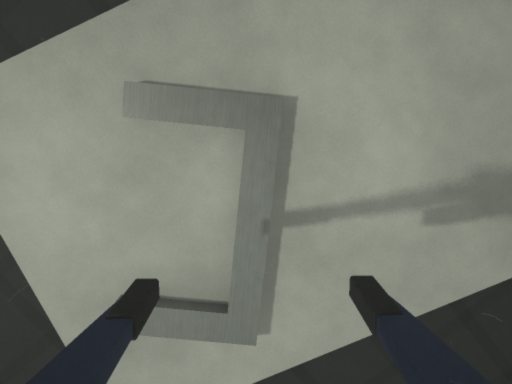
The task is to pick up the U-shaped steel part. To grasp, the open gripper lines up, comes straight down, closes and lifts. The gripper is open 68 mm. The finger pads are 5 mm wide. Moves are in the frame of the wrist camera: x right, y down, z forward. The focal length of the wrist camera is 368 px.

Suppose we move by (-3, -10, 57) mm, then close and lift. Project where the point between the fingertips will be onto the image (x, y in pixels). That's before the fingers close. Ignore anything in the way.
(248, 239)

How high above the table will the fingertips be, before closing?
15 mm

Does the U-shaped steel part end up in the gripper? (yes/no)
no

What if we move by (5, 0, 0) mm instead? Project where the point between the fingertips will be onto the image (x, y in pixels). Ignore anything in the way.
(269, 287)

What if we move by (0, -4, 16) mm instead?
(255, 267)

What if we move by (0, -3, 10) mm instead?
(254, 272)

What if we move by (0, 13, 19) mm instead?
(254, 308)
